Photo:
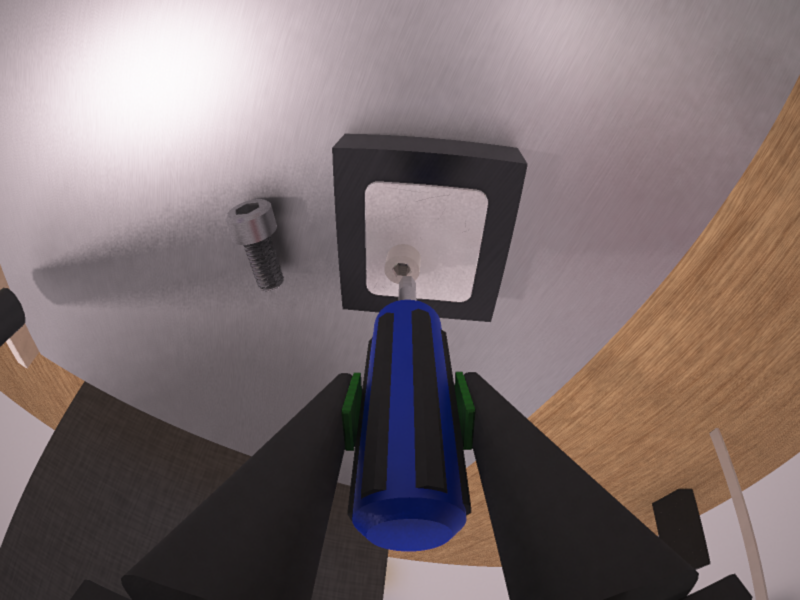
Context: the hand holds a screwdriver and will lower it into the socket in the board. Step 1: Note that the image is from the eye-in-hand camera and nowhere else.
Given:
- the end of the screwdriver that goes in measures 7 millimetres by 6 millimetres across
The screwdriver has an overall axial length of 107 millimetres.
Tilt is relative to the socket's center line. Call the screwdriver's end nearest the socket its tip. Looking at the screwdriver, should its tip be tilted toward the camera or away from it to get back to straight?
toward
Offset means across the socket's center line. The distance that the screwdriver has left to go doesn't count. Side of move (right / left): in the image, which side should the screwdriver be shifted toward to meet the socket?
Left
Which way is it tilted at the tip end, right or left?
left
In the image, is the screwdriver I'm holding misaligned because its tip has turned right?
No
